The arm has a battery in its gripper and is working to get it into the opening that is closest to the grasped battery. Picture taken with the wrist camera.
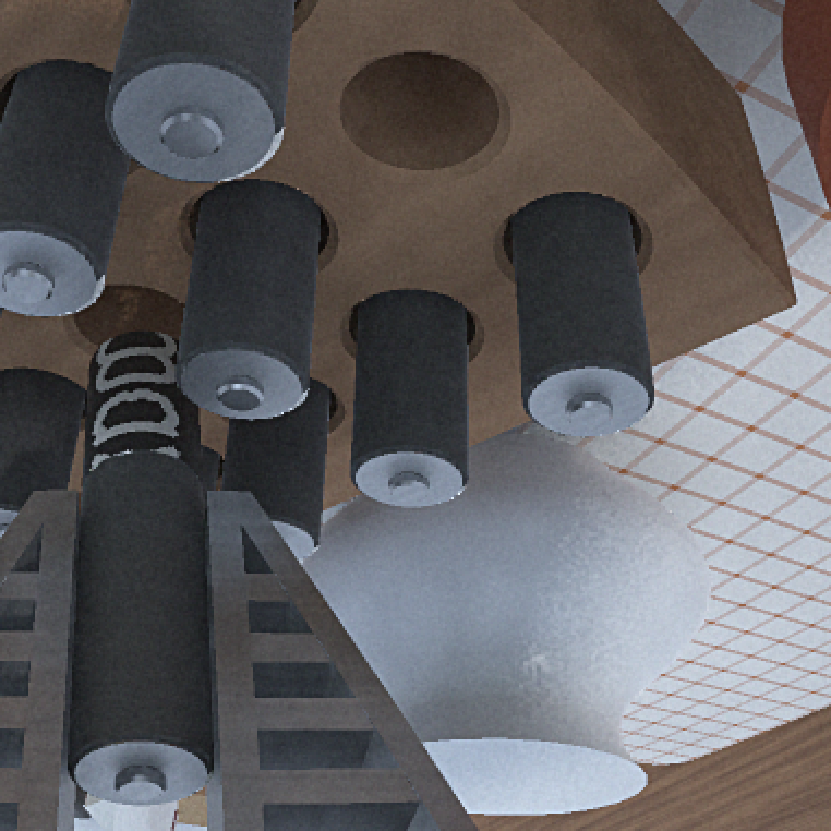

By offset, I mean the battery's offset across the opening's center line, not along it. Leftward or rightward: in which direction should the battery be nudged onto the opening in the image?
Leftward

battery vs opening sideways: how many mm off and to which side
1.7 mm, right

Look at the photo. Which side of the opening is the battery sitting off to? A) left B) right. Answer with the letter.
B

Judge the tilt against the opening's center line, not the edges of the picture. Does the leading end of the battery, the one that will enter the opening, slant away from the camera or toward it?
away

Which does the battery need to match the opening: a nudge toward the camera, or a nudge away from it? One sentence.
It needs a nudge toward the camera.

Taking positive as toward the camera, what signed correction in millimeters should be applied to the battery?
+0.8 mm

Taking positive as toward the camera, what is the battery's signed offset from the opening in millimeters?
-0.8 mm

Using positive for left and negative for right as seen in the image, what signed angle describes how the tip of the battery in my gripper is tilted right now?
5.8°

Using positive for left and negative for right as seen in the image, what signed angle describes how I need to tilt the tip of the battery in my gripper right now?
-5.8°

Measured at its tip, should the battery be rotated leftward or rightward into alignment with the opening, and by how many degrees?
Rightward, 5.8°
